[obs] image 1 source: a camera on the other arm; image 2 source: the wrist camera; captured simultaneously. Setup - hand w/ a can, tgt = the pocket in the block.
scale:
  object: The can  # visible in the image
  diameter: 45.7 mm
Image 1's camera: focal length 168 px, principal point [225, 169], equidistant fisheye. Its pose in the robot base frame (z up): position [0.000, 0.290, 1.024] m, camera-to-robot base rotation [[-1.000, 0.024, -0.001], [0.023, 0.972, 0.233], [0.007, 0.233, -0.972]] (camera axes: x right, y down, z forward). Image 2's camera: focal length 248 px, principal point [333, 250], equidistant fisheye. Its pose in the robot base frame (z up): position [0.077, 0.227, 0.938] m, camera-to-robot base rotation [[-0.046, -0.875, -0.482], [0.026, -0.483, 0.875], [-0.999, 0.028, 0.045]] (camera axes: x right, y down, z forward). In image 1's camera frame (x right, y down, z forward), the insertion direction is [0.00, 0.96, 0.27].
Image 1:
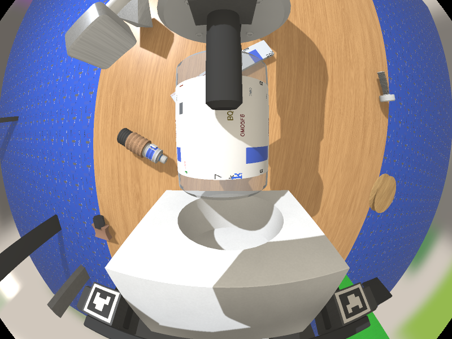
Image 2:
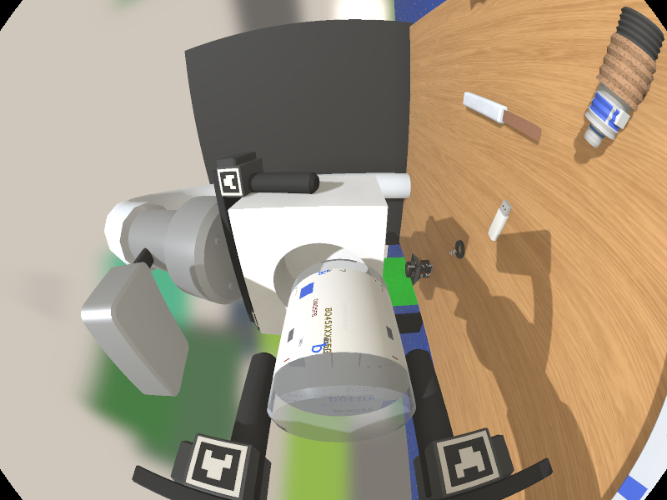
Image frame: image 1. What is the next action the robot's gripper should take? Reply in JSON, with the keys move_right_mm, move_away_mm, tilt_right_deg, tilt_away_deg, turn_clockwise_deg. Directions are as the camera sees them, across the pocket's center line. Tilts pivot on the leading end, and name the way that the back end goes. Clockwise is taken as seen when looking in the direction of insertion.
{"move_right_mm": 3.8, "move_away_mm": -9.6, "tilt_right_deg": 1, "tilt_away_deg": -3, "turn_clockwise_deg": 0}
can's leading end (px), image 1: [223, 184]
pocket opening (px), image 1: [230, 214]
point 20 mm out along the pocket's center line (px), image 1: [230, 176]
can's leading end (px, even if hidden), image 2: [339, 297]
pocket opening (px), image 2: [322, 287]
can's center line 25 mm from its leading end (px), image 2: [340, 338]
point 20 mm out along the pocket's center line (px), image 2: [318, 314]
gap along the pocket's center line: 12.4 mm
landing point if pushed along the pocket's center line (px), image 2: [340, 281]
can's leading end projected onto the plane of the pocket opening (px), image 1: [223, 205]

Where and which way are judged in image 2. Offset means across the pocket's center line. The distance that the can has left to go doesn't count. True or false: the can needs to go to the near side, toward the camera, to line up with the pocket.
False

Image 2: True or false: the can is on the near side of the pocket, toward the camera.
True
